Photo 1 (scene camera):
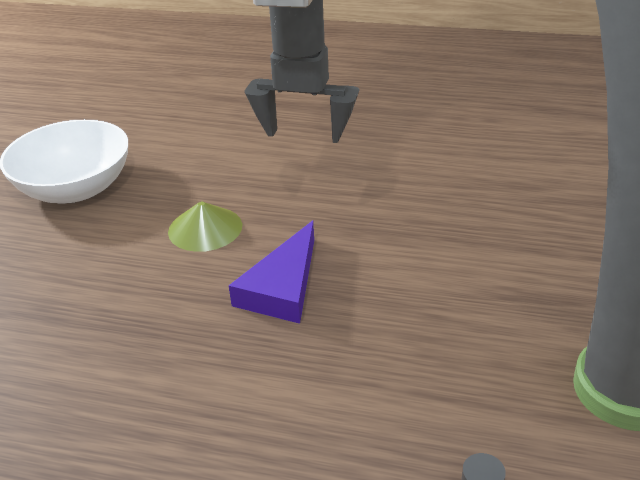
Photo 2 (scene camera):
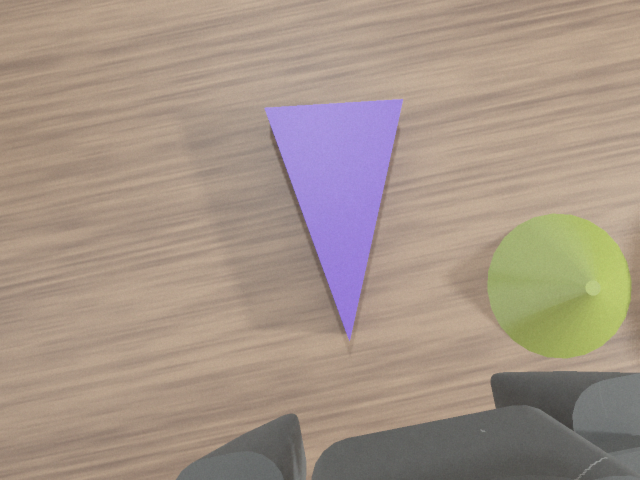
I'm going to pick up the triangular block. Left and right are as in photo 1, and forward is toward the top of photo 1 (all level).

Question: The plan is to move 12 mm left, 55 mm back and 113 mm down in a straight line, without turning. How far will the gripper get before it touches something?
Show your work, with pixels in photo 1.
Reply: Path of the gripper's tip: (304, 135) to (297, 259)
Height above the table: 122 mm to 8 mm
Nothing is in the way.
Answer: All the way
